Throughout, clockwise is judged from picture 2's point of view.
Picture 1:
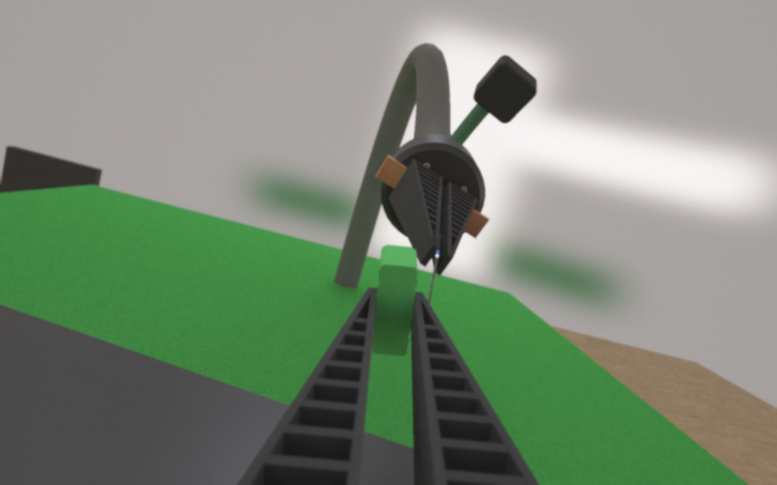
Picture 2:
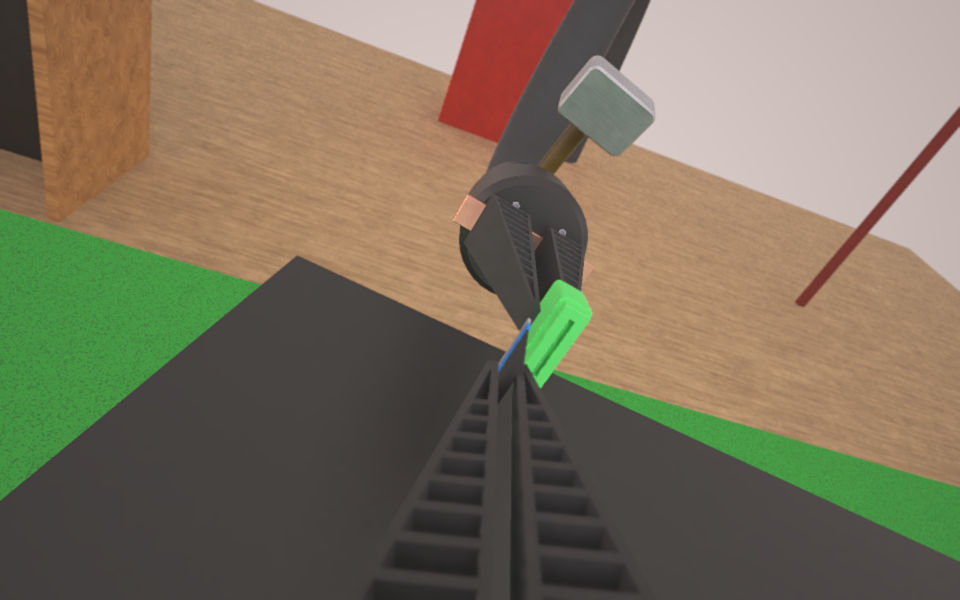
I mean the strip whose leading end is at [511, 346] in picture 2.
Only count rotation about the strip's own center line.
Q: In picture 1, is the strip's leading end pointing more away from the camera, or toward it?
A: Toward
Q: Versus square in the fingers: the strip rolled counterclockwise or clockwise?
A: Clockwise
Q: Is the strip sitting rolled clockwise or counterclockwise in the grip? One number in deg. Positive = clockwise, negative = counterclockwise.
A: 24
